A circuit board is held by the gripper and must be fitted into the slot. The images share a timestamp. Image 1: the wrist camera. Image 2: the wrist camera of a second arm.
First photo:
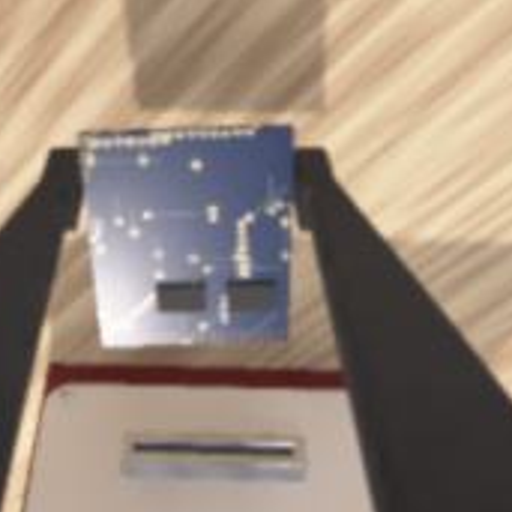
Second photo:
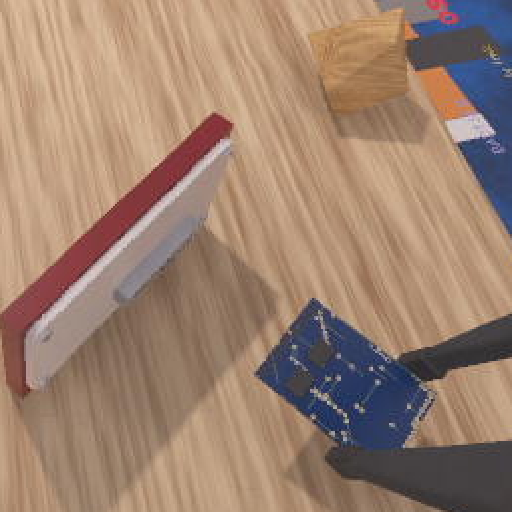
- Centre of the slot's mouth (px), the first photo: (213, 448)
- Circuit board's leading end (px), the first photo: (195, 341)
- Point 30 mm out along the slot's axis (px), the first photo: (214, 375)
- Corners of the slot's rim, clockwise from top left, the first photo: (134, 441), (292, 445), (293, 455), (133, 450)
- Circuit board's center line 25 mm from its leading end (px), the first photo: (191, 249)
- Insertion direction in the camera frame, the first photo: [0.01, 0.76, 0.66]
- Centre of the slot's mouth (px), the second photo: (165, 265)
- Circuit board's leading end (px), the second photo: (283, 334)
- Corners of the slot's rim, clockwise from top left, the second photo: (196, 232), (194, 236), (132, 300), (133, 297)
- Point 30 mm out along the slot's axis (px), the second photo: (227, 314)
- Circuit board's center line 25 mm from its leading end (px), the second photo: (342, 381)
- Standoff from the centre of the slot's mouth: 5.0 cm
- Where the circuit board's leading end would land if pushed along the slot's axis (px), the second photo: (173, 251)
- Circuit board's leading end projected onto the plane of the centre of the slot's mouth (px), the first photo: (196, 470)

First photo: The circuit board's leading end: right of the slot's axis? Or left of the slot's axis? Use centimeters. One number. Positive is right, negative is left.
-0.4

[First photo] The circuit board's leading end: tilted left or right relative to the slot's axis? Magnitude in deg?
2° right

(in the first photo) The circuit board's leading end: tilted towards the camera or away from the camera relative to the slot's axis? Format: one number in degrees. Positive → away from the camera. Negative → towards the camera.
-7

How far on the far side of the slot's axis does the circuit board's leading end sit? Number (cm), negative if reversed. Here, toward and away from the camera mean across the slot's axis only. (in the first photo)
-0.6

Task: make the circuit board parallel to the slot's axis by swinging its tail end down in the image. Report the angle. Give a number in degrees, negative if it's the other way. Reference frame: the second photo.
-1

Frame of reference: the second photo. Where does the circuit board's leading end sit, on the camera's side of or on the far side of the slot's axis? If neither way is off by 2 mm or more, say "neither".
Camera's side
